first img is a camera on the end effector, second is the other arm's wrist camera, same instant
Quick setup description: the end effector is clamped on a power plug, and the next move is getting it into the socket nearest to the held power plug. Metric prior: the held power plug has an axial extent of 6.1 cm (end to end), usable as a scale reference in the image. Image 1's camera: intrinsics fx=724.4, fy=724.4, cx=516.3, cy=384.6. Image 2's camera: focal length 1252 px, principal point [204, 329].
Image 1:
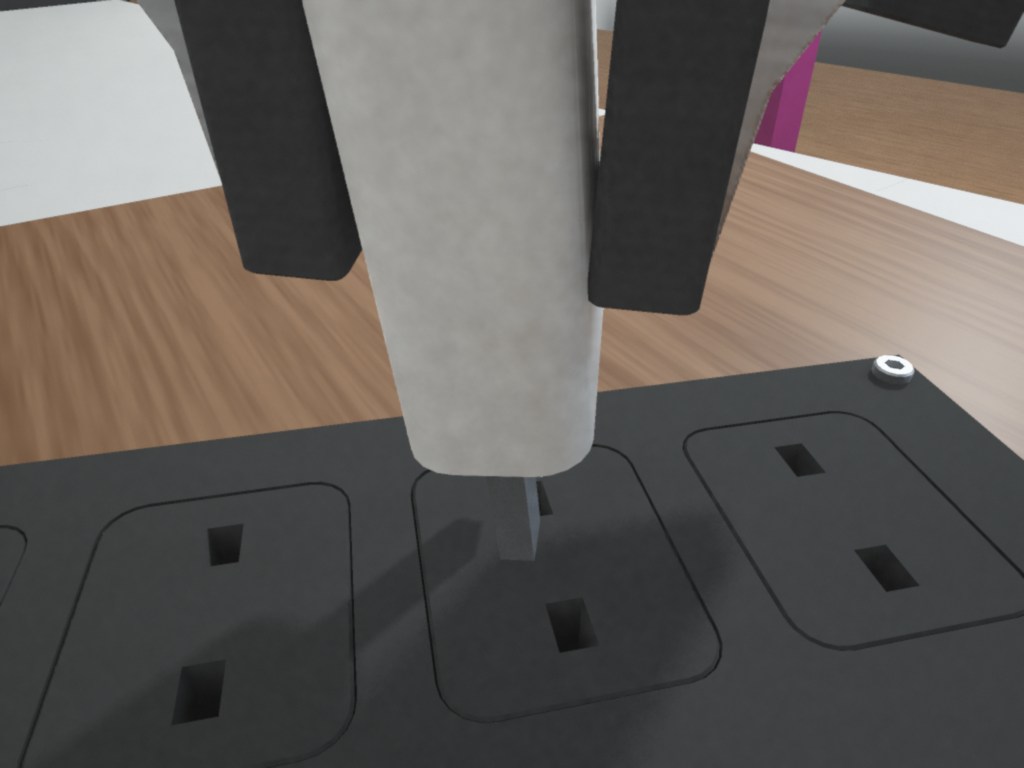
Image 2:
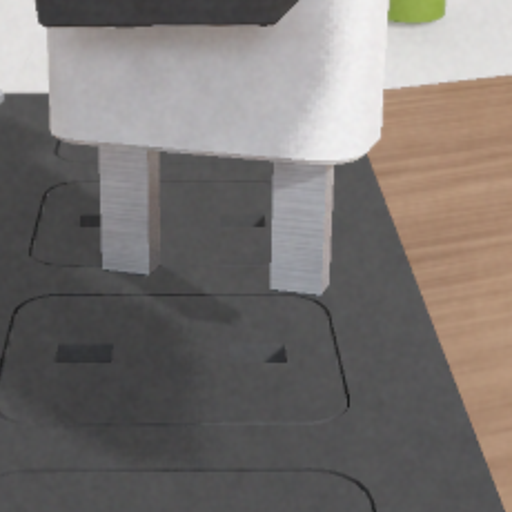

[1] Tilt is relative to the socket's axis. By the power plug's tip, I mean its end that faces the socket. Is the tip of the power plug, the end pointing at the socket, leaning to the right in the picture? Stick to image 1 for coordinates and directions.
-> Yes
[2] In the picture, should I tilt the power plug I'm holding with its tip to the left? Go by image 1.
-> Yes
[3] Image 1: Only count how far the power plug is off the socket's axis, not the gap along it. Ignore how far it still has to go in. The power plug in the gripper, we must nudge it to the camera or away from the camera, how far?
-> To the camera, 5 mm.
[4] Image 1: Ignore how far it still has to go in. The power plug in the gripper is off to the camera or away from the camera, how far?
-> Away from the camera, 5 mm.
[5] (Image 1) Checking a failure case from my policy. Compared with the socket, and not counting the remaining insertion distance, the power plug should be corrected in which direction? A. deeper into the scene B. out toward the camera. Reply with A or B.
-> B
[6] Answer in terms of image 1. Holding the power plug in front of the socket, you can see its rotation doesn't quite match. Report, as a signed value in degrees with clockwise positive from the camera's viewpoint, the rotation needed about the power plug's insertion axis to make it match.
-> -20 degrees
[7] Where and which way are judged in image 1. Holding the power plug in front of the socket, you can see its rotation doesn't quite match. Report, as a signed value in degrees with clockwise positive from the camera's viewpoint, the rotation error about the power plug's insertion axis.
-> +20 degrees
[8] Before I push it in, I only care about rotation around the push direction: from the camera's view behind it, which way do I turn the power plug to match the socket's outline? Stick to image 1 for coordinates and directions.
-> Counterclockwise
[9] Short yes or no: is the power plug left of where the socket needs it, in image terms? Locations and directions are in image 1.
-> Yes
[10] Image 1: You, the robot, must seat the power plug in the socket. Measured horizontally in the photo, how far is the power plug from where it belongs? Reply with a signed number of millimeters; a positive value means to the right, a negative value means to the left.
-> -3 mm
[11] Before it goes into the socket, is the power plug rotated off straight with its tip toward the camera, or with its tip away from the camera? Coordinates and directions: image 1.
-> It's rotated with its tip away from the camera.
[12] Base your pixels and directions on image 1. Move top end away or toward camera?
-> away
